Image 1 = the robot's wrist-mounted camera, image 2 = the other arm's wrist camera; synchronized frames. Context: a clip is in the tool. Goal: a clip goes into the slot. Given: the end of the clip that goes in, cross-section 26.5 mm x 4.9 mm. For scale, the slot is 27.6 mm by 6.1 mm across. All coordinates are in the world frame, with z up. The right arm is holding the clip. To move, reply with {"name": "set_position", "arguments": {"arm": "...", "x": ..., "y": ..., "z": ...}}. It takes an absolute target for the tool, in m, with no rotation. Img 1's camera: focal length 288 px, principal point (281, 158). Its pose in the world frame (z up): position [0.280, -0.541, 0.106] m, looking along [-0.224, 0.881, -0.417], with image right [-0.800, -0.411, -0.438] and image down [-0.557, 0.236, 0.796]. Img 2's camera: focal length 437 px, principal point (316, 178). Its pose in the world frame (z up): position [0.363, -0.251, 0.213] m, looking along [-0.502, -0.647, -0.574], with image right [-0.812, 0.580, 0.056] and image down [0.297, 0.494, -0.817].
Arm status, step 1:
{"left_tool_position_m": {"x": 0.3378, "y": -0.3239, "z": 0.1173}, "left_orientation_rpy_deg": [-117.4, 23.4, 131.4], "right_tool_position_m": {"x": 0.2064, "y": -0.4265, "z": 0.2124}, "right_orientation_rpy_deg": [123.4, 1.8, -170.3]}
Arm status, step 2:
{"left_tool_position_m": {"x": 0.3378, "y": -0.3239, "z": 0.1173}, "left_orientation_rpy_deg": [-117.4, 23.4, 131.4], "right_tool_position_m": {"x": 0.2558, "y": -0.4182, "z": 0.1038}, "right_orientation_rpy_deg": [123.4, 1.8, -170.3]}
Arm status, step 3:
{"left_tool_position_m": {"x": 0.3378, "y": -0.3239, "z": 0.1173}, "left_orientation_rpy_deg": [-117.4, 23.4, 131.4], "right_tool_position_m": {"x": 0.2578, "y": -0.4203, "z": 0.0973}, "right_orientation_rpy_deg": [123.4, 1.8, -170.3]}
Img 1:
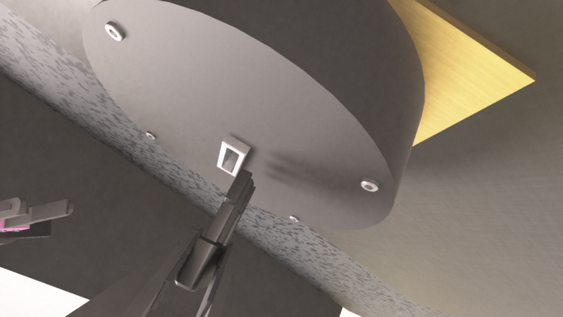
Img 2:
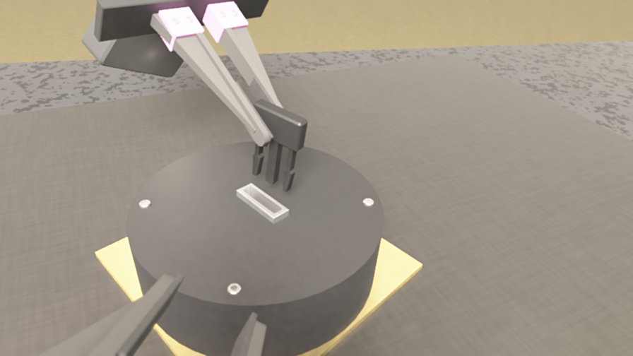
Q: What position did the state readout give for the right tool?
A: {"x": 0.2578, "y": -0.4203, "z": 0.0973}
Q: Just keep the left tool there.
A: {"name": "set_position", "arguments": {"arm": "left", "x": 0.3378, "y": -0.3239, "z": 0.1173}}
